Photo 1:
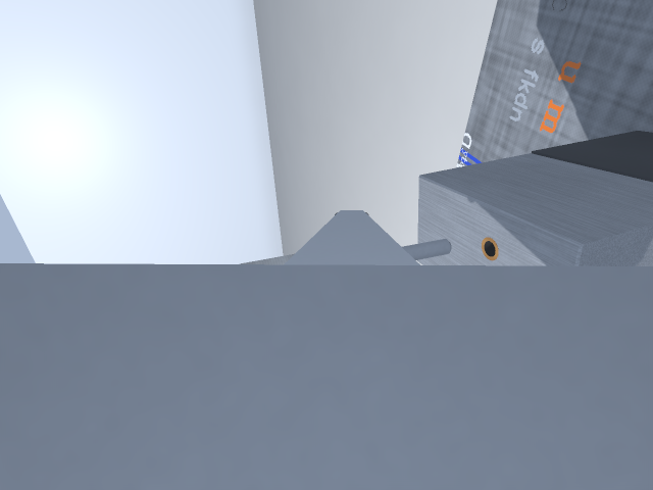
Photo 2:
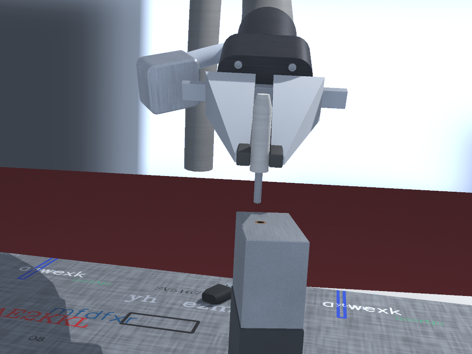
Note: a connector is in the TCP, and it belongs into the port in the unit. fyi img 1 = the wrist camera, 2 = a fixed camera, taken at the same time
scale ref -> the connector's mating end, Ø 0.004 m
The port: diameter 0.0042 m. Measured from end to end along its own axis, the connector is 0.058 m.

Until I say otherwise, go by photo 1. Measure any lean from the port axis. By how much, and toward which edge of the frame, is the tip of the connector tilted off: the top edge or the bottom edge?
4° toward the bottom edge
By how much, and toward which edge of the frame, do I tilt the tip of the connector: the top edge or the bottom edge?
4° toward the top edge
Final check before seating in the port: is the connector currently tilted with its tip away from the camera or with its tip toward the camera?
It is tilted with its tip 4° toward the camera.
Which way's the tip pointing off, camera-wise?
Toward the camera.
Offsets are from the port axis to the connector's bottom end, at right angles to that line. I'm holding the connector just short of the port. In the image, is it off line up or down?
up
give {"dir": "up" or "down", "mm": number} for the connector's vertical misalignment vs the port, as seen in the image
{"dir": "up", "mm": 3}
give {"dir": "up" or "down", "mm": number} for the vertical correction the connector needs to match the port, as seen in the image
{"dir": "down", "mm": 3}
